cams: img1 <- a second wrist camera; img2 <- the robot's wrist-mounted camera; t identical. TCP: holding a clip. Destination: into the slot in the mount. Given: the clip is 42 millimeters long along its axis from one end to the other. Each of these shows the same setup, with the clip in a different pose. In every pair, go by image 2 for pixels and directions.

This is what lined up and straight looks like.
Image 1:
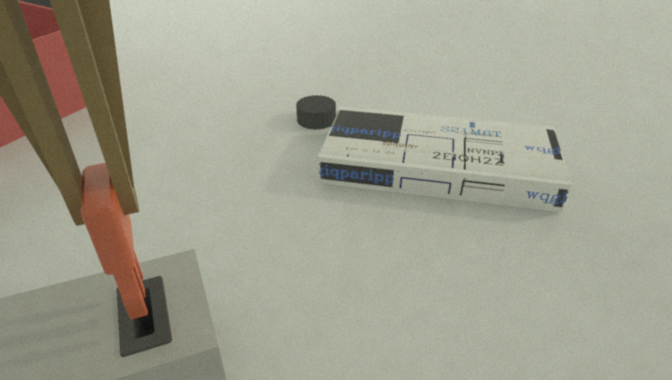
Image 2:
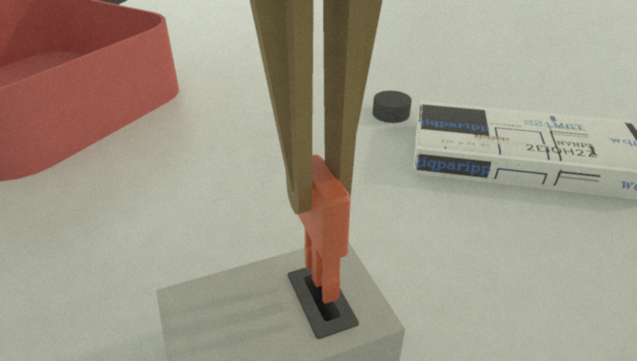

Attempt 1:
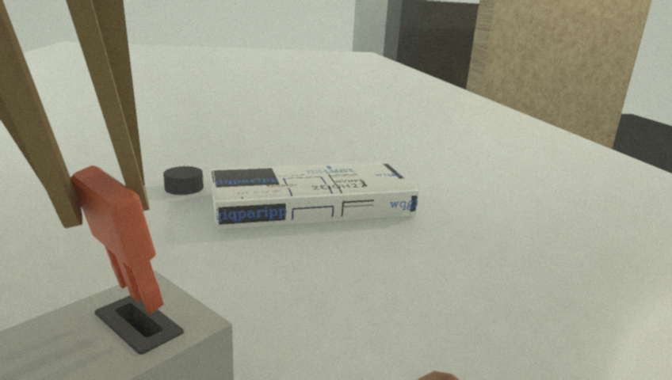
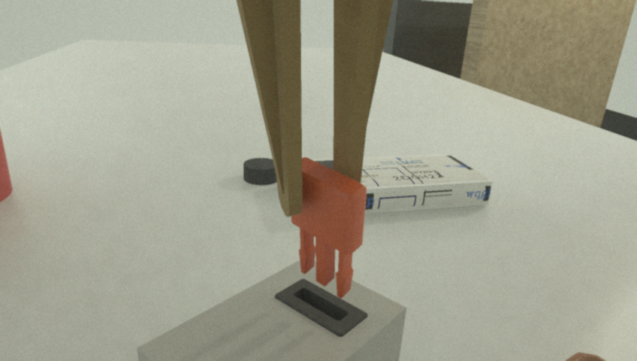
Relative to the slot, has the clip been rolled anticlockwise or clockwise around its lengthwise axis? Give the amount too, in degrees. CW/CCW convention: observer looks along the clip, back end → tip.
Anticlockwise, 1 deg

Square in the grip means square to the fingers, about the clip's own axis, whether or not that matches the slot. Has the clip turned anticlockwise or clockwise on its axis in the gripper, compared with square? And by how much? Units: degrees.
Anticlockwise, 28 deg

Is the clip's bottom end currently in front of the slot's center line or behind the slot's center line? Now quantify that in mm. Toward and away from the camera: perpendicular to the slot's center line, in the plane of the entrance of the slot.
Behind, 1.5 mm

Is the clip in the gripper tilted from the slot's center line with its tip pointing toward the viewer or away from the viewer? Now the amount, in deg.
Away, 15 deg

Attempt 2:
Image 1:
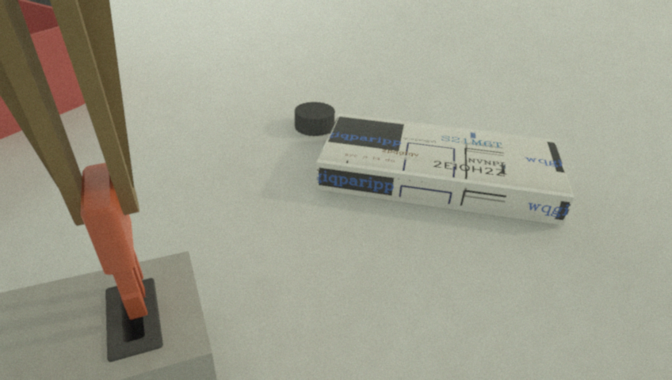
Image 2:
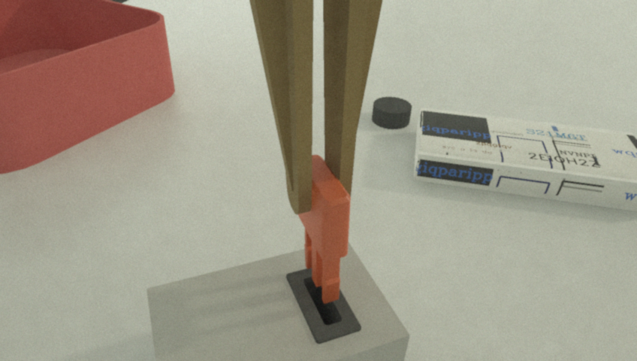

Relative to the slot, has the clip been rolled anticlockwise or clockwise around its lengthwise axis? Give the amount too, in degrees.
0 deg

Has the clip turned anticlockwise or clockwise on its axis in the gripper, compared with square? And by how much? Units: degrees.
0 deg

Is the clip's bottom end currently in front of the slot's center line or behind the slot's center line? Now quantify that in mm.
Behind, 5.6 mm

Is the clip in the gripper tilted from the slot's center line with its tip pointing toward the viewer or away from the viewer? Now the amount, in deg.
Away, 2 deg
